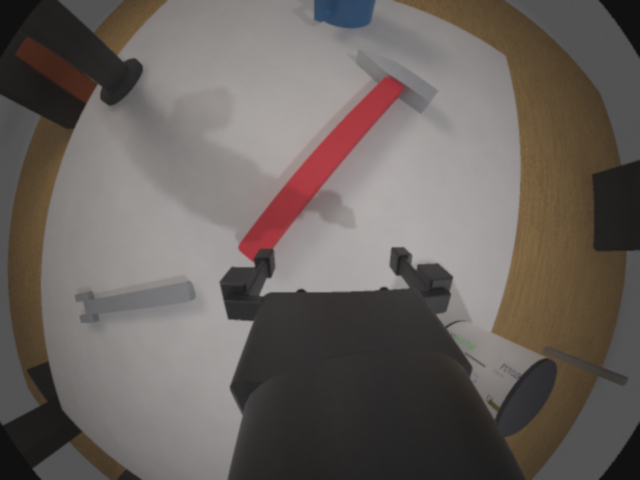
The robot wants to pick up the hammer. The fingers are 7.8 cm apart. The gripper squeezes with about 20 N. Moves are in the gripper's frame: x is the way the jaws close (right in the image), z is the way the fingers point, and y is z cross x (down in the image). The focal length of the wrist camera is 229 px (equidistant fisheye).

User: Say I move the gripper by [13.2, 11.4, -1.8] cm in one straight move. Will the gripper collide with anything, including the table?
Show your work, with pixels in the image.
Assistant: Path of the gripper's tip: [333, 258] to [463, 366]
Height above the table: 5.6 cm to 3.4 cm
After 8.4 cm, a finger hits the can at [497, 367].
Answer: Yes.

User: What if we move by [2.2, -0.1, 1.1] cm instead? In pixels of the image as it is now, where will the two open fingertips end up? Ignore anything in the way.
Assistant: [307, 251] and [412, 249]

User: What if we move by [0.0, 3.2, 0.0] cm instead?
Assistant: [278, 298] and [384, 296]

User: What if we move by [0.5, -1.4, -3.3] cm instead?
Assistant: [272, 257] and [418, 255]

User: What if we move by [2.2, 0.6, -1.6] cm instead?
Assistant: [307, 277] and [426, 273]
